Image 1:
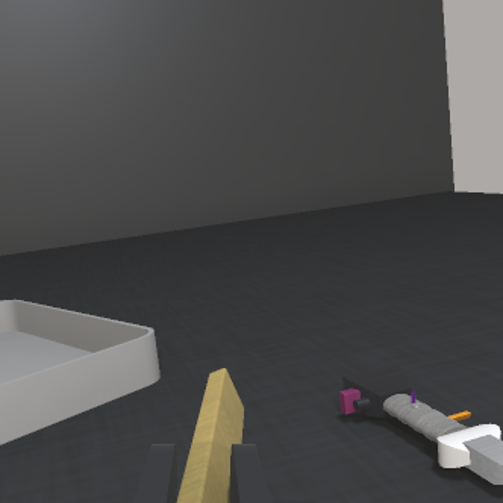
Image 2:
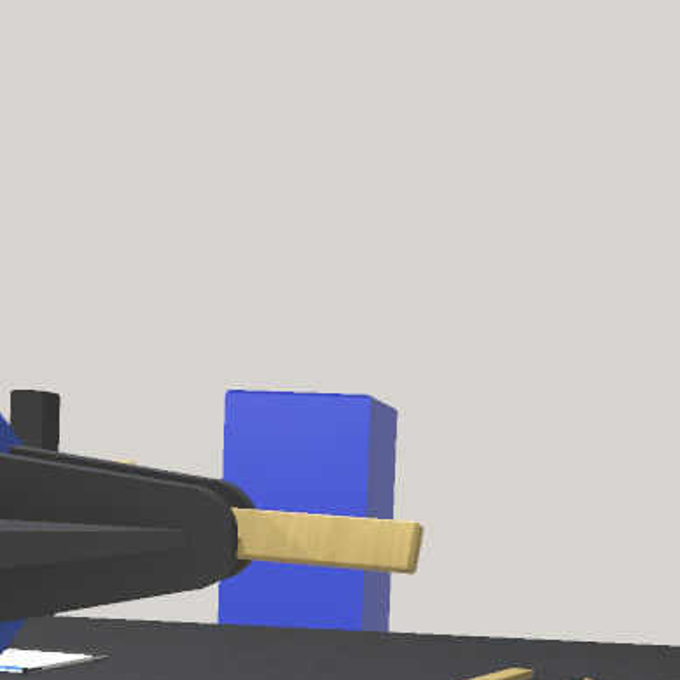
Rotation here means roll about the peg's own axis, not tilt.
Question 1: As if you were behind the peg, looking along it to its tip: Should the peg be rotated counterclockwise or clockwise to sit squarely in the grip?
clockwise
